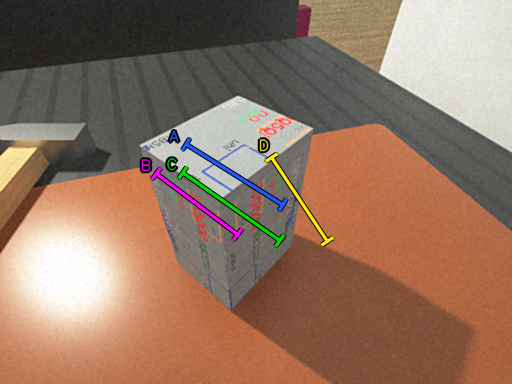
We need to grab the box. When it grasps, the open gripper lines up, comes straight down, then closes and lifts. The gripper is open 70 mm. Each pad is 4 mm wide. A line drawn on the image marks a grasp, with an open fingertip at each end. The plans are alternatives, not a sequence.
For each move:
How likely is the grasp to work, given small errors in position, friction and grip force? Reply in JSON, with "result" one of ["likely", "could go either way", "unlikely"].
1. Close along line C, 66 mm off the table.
{"result": "likely"}
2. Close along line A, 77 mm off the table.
{"result": "likely"}
